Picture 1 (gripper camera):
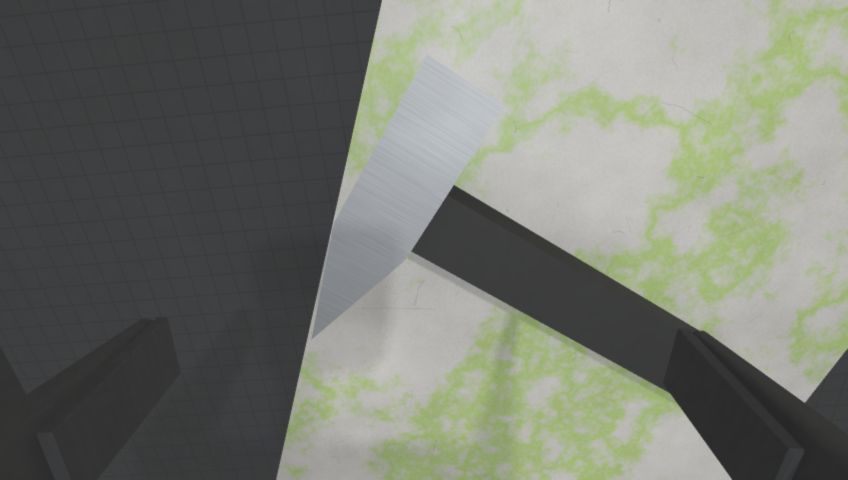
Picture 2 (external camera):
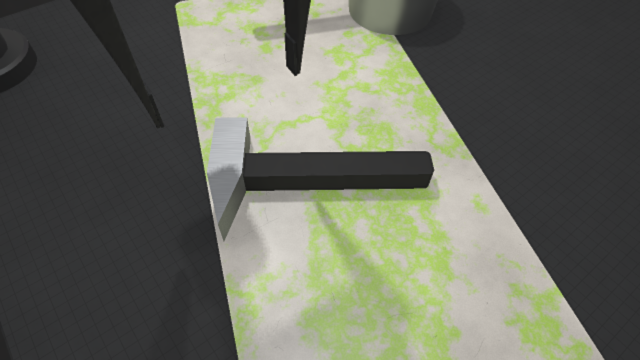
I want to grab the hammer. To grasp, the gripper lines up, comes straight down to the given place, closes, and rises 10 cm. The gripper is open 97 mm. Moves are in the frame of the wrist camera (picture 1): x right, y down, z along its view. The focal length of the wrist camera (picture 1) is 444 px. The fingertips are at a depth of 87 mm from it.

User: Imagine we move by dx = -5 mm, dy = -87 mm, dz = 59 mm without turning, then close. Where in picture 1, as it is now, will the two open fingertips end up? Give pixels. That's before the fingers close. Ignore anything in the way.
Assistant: [259, 38] and [553, 44]

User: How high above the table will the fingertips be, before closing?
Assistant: 9 mm

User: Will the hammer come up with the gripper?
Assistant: No.

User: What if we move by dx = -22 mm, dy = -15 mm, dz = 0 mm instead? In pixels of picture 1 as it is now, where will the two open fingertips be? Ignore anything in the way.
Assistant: [62, 270] and [555, 281]

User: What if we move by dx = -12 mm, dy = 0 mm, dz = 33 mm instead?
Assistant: [199, 316] and [559, 324]

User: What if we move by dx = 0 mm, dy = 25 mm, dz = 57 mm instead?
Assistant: [273, 381] and [572, 387]

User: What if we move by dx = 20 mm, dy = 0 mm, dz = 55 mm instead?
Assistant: [333, 304] and [636, 311]

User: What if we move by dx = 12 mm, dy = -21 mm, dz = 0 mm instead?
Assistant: [236, 238] and [729, 249]

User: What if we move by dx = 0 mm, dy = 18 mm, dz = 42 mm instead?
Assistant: [256, 373] and [588, 380]

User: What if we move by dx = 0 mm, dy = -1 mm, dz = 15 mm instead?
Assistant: [212, 323] and [632, 332]
